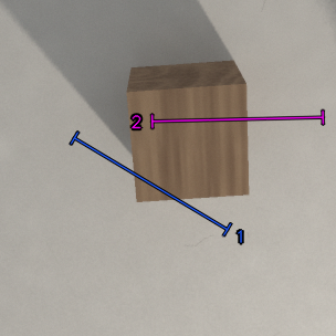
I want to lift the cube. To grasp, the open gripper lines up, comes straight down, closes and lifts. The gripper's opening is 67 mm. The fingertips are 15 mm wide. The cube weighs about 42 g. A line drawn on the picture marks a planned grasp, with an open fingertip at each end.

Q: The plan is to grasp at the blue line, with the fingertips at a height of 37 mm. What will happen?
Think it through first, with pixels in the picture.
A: Open fingertips: [74, 138] and [227, 229]
Way in: clear.
The fingers overlap it by 4 mm from their tips.
They meet a corner or a slope.
That's too steep for friction to hold.
Answer: It slips out as the fingers close.
